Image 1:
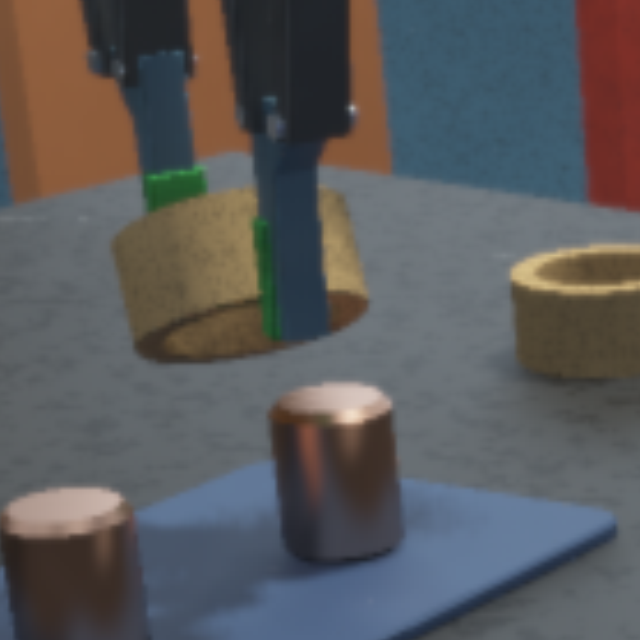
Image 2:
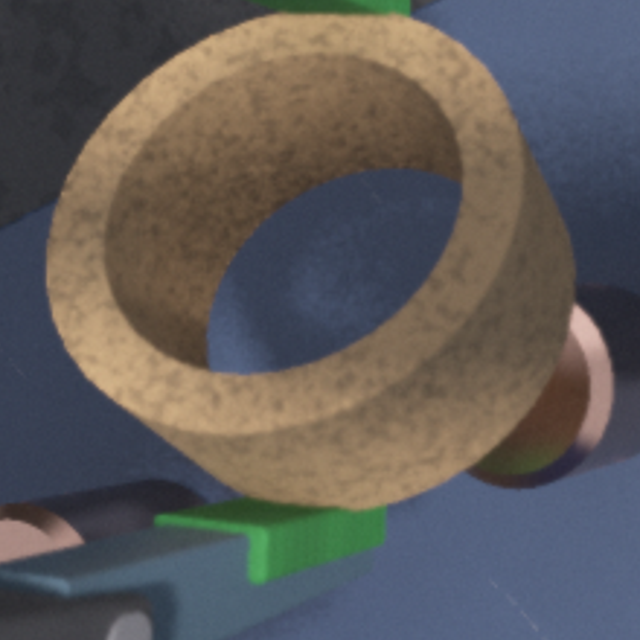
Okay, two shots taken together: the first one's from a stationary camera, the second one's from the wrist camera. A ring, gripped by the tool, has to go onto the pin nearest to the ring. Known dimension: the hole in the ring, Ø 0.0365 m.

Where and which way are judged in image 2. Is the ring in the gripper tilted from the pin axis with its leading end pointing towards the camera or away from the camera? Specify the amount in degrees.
8° away
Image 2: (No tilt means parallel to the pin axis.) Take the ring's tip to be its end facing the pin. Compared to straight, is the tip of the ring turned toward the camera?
No
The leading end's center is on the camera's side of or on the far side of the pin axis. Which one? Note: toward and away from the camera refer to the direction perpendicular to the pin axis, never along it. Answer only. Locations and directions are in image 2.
far side
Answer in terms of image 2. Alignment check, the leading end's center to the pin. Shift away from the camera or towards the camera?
towards
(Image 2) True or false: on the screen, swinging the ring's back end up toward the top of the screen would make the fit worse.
True
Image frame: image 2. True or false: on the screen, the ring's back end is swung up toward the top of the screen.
True
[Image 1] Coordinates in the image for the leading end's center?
[253, 328]
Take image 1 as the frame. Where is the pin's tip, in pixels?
[328, 398]
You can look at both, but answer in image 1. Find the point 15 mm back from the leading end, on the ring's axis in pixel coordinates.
[236, 256]
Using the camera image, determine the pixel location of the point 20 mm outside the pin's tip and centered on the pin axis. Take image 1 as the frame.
[318, 301]
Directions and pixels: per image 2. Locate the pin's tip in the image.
[507, 385]
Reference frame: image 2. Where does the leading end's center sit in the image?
[363, 307]
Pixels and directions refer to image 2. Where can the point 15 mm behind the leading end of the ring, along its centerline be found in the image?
[309, 239]
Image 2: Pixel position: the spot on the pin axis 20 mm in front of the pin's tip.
[428, 395]
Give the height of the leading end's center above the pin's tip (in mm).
15
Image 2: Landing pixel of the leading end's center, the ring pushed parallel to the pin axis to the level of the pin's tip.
[426, 307]
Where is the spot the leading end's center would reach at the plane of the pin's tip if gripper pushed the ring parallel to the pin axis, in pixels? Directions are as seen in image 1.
[261, 399]
